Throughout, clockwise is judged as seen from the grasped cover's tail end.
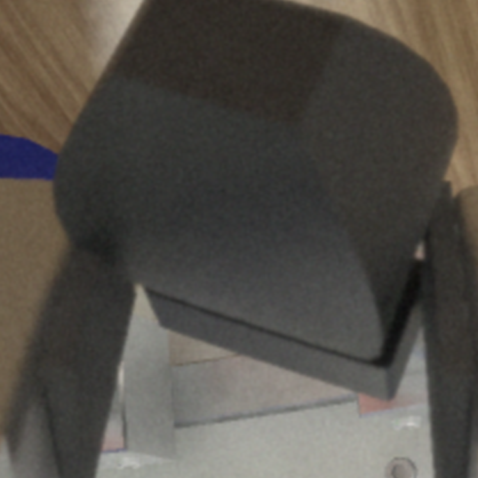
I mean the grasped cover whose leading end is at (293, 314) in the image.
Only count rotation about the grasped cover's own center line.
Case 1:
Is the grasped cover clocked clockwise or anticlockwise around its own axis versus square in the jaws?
clockwise
